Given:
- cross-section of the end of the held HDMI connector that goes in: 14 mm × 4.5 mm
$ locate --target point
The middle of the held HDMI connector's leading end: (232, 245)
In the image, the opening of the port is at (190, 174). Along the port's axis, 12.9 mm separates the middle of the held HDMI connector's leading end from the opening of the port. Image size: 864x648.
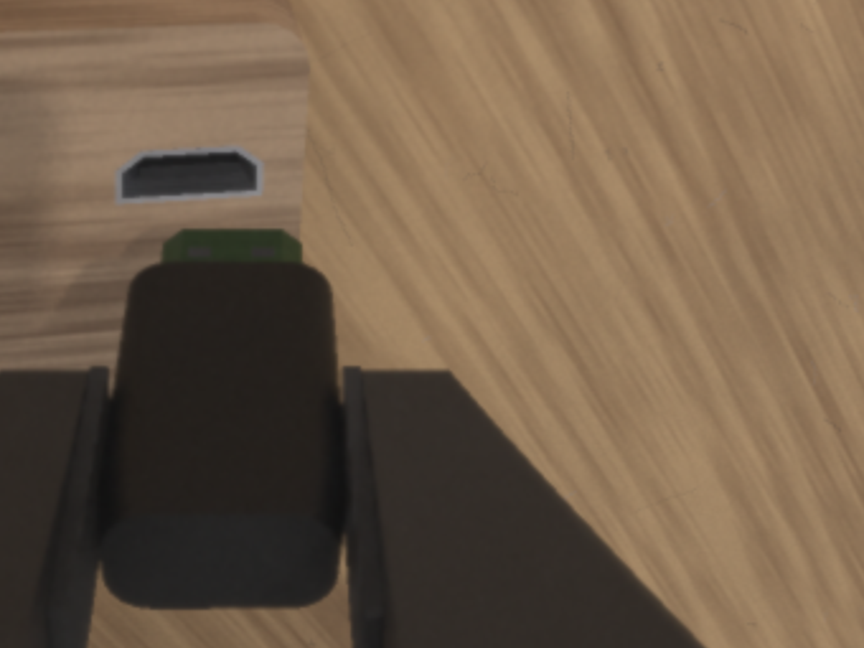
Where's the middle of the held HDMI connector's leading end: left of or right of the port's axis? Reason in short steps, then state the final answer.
Tip at (232, 245), port at (190, 174)
Gap along the axis ≈ 12.9 mm
Pushed straight in, it lands at (217, 171)
Its miss has a component of 28.0 px right
Scale that way ≈ 9.17 px/mm
Offset = 28.0 / 9.17 = 3.1 mm
Final answer: Right
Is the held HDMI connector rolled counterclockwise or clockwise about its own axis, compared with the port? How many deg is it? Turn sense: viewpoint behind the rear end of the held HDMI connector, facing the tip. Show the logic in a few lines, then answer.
Across its tip, its midline runs from (163, 245) to (302, 245)
Matched to the port, that would run from (163, 243) to (302, 247)
So it's rolled about 2° counterclockwise
Final answer: Counterclockwise, 2 deg
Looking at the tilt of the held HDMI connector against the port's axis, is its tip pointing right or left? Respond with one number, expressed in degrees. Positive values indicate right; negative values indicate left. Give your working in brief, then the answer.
Tip at (232, 245)
30 mm back along its center line: (223, 472)
If it were straight, that would be at (279, 483)
The difference has a component of 53.1 px left
At about 12.63 px/mm, that's 53.1 / 12.63 = 4.2 mm
Its rear end leans asin(4.2 / 30) = 8° that way, so its tip points right
Final answer: 8
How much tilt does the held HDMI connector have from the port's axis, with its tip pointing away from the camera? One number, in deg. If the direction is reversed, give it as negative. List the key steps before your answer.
If it were straight, the held HDMI connector would be seen about 39° from end-on
It's seen about 35° from end-on
Its rear end leans 39 - 35 = 4° towards the camera, so its tip points away from the camera
Final answer: 4
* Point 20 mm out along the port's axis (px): (209, 296)
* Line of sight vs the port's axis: 35 deg
